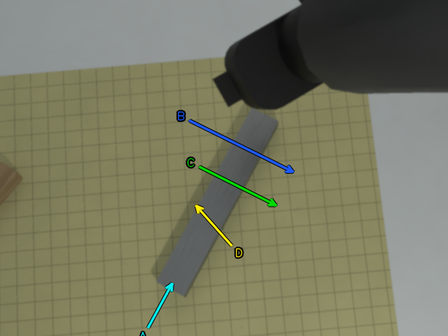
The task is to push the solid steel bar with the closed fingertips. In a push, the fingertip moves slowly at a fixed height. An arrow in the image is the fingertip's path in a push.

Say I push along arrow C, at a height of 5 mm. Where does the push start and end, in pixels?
From (199, 167) to (275, 205)

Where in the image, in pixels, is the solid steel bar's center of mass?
(219, 201)

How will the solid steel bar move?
It slides, and turns clockwise by about 40° (seen from above).
